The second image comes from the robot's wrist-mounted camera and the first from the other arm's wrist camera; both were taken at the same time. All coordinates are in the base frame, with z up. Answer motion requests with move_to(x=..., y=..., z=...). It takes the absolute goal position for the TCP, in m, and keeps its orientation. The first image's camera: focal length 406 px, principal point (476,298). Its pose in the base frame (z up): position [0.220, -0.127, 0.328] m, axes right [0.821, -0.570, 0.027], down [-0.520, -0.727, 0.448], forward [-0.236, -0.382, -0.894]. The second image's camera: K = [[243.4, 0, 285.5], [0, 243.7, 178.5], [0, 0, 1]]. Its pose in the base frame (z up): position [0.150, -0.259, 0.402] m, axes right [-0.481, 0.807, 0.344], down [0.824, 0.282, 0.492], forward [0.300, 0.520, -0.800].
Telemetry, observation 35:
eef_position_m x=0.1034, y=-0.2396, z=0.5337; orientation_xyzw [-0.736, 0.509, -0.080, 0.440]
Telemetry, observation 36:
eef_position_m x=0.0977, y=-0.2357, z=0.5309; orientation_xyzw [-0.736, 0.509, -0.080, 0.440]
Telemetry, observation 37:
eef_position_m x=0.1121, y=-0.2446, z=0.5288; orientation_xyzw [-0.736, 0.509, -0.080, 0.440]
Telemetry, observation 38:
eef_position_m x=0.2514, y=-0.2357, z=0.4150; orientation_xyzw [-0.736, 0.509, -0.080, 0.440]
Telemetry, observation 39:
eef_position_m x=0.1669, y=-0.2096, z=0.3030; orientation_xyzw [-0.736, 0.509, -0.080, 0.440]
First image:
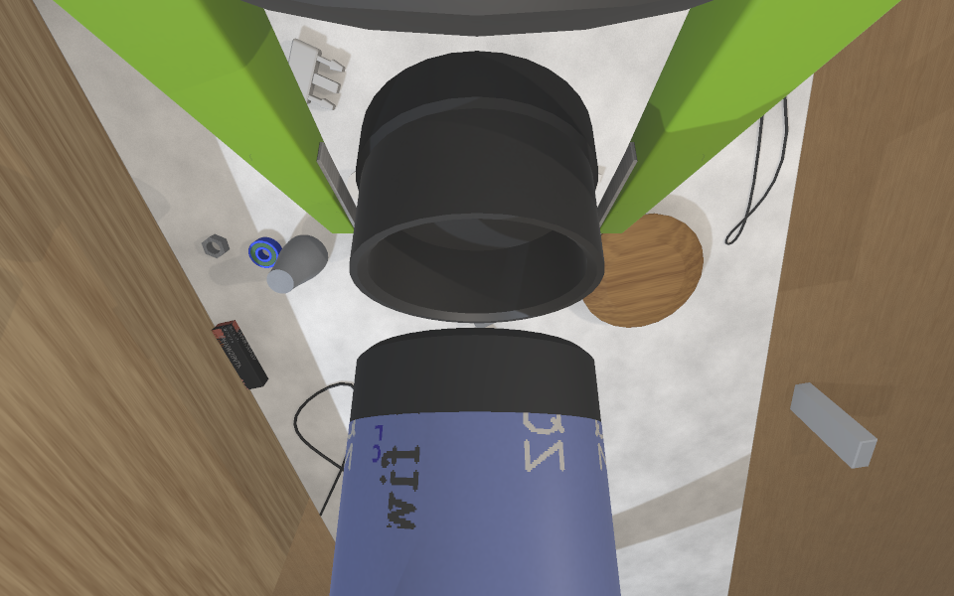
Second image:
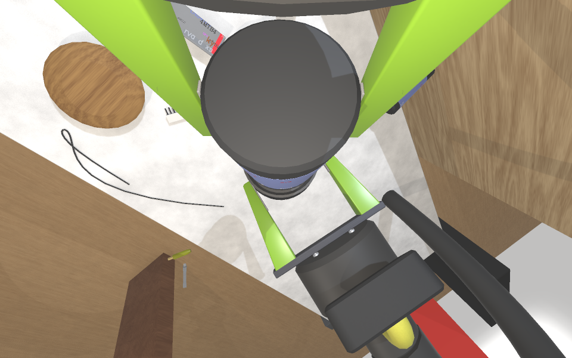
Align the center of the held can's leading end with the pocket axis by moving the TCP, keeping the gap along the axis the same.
move_to(x=0.1672, y=-0.2097, z=0.3031)
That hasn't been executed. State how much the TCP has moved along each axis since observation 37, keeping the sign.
x=0.0548, y=0.0350, z=-0.2258
